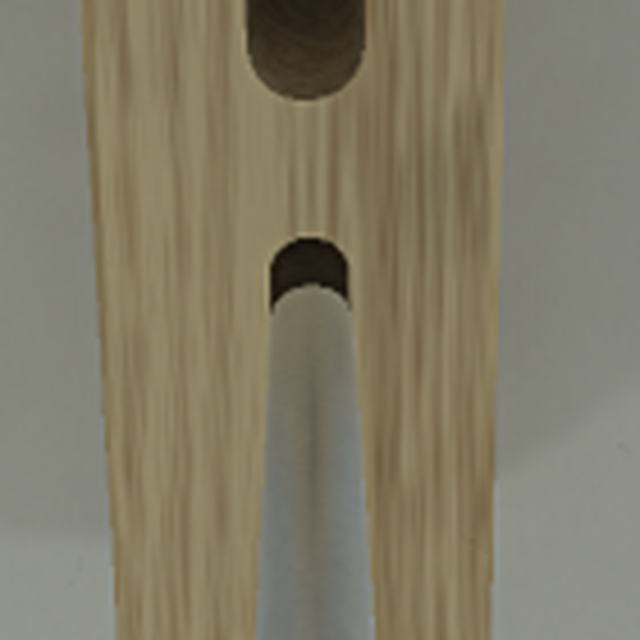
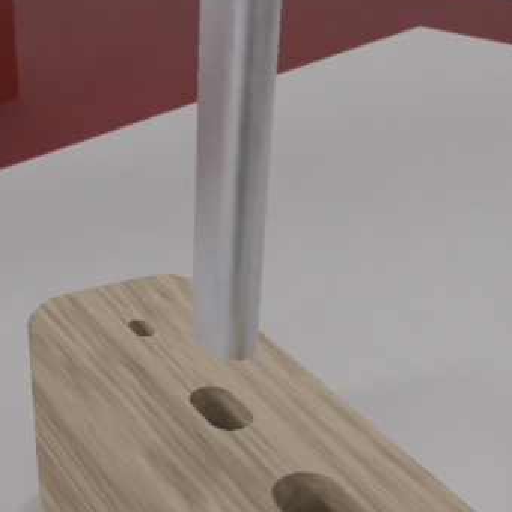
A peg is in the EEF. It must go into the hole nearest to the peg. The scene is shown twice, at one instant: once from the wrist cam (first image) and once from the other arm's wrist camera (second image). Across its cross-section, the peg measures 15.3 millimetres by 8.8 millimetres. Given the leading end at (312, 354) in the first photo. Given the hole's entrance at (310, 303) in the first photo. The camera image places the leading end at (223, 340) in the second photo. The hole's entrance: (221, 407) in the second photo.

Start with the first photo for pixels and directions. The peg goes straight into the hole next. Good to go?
Yes. It's lined up and straight, so slide it straight in.
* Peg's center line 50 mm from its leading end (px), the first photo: (314, 594)
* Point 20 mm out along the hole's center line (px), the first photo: (311, 373)
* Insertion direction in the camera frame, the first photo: [0.01, -0.37, 0.93]
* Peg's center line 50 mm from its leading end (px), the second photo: (236, 66)
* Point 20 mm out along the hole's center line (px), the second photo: (225, 316)
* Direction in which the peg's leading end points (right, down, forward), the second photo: [-0.04, 0.86, 0.51]
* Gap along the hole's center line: 15 mm
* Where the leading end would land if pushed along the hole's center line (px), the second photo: (220, 407)
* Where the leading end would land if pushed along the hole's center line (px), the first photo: (311, 303)
